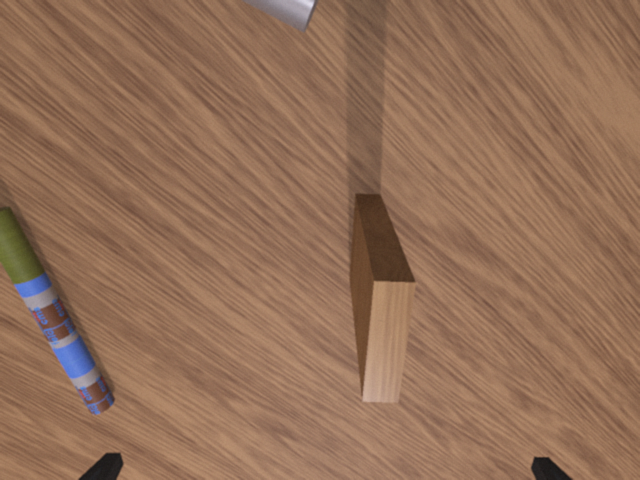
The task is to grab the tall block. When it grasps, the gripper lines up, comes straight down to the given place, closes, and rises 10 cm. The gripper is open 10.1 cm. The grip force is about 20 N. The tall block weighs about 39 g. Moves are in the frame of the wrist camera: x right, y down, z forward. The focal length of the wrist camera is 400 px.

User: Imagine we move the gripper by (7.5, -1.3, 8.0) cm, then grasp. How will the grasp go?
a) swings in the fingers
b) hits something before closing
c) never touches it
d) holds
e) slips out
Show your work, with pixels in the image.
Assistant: Open fingertips: (377, 332) and (606, 333)
Their height above the table: 5.8 cm
Way in: a finger hits the tall block at (378, 392).
Answer: b

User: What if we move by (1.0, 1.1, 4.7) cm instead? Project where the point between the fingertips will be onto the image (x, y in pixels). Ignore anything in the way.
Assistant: (351, 420)

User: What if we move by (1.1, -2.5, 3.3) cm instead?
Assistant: (356, 328)
